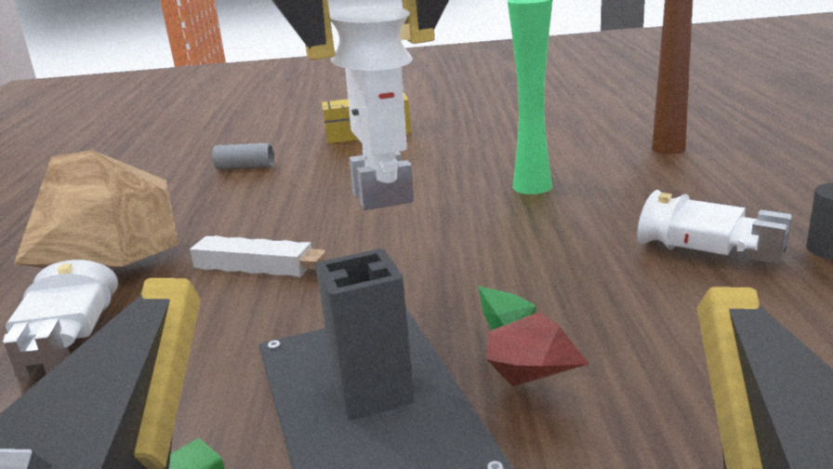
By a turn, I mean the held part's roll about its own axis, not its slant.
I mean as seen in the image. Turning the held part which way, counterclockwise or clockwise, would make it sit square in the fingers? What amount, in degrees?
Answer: 0°
